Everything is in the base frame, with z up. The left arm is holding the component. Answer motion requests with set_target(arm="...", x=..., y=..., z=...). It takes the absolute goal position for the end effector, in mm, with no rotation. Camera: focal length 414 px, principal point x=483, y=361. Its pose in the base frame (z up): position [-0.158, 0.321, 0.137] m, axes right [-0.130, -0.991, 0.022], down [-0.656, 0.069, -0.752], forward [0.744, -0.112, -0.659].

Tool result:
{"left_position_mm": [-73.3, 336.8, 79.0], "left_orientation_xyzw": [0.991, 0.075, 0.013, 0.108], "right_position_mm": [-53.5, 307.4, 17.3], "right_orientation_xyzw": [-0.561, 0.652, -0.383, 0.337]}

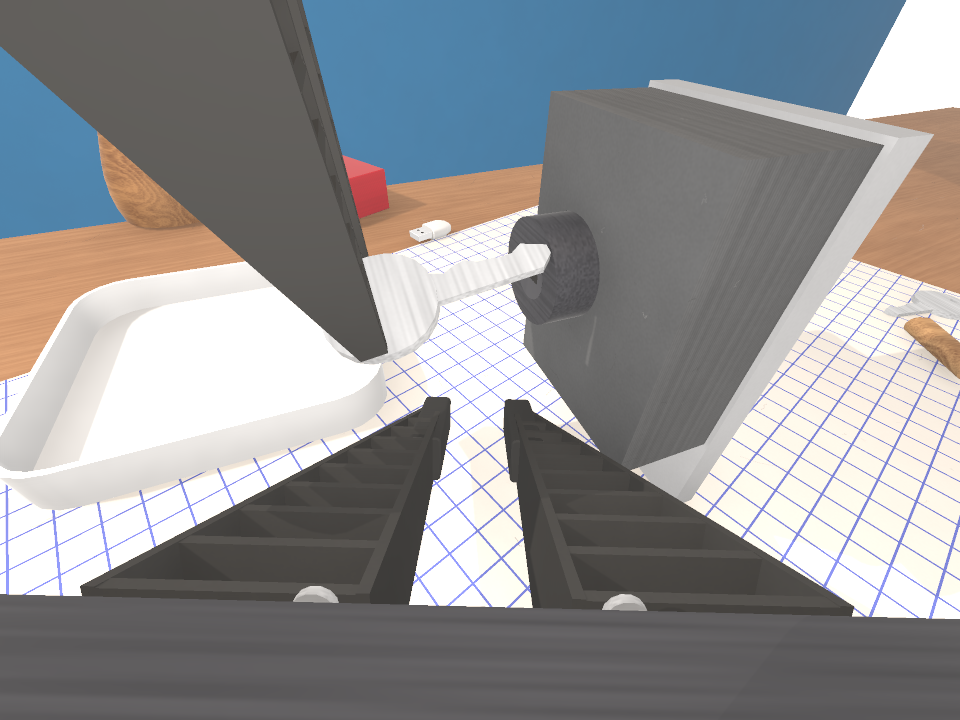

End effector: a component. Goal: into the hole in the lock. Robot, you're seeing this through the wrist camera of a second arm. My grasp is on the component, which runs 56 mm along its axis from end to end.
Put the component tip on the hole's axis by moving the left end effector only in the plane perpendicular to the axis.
set_target(arm="left", x=-64.7, y=338.9, z=68.6)
